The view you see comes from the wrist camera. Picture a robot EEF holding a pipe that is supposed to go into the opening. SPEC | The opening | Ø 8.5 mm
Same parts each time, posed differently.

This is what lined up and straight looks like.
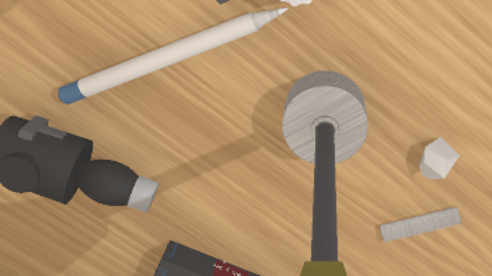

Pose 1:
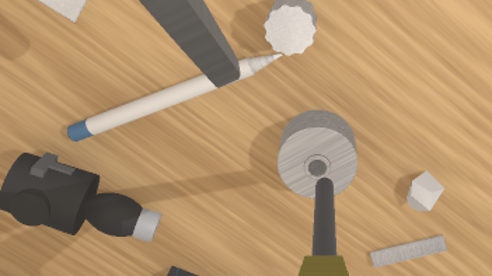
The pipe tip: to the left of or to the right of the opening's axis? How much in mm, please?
right, 3 mm
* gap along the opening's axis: 12 mm
